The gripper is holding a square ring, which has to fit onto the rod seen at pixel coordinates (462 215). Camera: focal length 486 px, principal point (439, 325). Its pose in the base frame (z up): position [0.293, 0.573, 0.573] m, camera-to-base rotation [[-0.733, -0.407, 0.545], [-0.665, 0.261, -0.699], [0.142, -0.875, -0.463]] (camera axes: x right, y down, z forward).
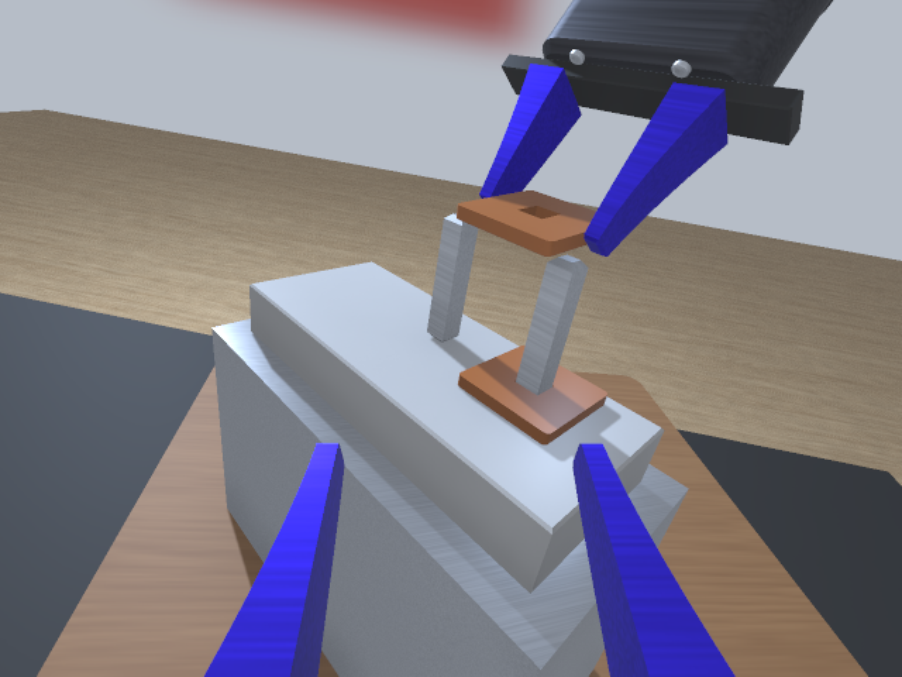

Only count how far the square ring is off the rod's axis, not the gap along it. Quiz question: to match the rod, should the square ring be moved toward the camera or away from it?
Away from it
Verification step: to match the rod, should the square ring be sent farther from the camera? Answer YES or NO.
YES
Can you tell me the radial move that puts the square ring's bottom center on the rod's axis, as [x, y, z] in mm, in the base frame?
[27.5, 1.8, 0.0]
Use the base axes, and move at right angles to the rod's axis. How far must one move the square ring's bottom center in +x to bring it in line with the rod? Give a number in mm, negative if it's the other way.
27
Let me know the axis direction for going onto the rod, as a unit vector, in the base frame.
[0.00, 0.00, -1.00]
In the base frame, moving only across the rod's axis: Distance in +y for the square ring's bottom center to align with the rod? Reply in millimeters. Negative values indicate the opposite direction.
2
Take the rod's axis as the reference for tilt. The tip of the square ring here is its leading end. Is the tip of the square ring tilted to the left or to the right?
The tip is tilted to the right.
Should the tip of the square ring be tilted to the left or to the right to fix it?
The tip should be tilted to the left.
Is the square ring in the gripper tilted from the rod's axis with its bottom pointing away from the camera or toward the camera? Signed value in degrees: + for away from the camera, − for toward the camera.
3
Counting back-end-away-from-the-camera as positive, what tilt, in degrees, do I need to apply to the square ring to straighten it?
3 degrees
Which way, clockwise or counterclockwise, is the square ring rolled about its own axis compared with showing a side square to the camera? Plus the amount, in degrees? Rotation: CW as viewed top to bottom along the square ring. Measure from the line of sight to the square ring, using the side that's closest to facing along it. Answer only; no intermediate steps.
35 degrees clockwise
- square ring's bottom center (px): (536, 226)
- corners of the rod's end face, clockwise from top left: (452, 213), (462, 212), (472, 216), (462, 217)
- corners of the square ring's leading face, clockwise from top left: (453, 218), (528, 202), (619, 234), (547, 258)
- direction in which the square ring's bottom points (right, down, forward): [-0.08, 0.86, 0.51]
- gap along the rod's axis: 4 mm
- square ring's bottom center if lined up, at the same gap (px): (464, 202)
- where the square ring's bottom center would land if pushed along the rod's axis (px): (533, 239)
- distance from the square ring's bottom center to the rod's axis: 28 mm
